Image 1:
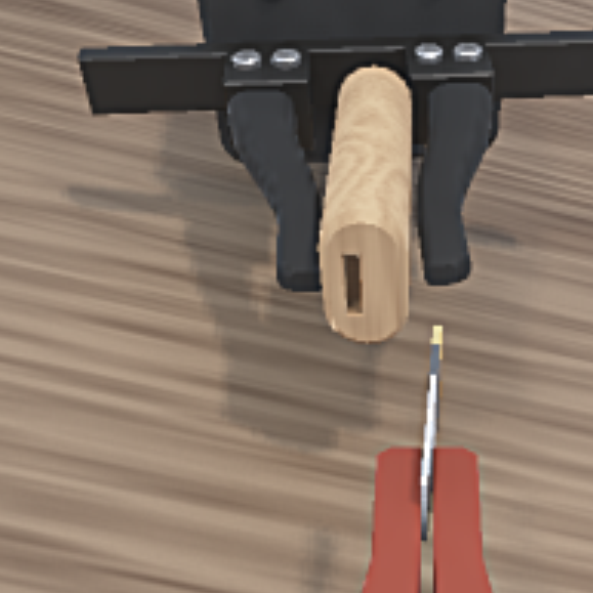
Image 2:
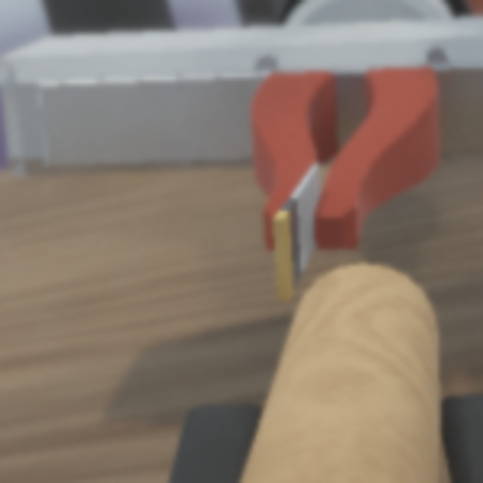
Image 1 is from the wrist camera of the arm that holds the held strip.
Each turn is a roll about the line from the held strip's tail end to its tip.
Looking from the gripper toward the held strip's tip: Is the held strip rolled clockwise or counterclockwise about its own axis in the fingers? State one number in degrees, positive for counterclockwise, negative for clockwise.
0
